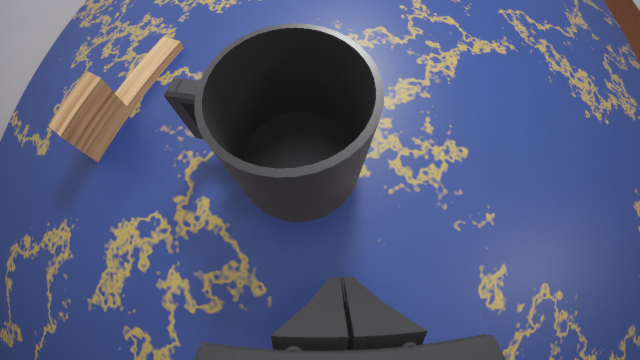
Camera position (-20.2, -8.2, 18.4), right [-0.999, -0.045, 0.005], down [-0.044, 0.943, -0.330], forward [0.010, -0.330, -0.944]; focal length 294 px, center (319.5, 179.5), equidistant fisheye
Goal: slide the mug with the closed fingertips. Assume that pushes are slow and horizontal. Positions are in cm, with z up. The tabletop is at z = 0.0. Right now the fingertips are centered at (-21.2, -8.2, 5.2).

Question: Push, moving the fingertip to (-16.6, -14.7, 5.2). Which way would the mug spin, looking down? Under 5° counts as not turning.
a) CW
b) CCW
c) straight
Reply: a

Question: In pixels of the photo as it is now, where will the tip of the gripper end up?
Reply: (252, 141)

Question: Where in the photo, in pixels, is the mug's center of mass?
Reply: (285, 136)
